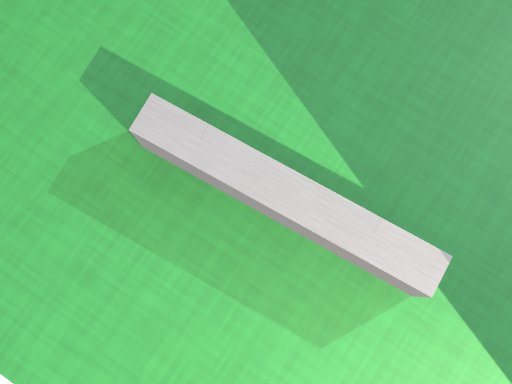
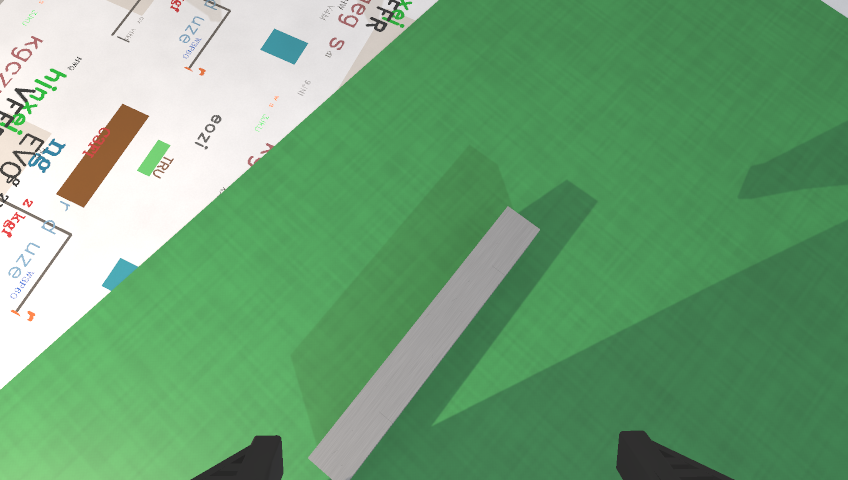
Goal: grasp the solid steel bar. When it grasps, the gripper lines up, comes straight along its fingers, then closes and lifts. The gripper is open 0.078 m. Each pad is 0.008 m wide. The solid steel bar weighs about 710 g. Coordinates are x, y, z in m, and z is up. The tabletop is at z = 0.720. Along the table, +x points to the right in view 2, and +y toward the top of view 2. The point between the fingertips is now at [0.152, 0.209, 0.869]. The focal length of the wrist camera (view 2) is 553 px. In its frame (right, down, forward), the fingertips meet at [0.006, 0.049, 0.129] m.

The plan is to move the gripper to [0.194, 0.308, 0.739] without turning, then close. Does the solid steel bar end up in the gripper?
No

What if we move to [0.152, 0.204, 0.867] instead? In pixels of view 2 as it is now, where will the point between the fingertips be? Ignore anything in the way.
[451, 471]

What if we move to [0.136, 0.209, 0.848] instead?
[387, 447]

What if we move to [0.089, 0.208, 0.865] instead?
[182, 455]

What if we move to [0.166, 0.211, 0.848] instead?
[496, 436]

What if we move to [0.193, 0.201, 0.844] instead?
[595, 475]

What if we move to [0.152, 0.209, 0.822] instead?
[440, 442]

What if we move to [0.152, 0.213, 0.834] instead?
[442, 428]

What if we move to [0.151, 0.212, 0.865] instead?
[446, 437]
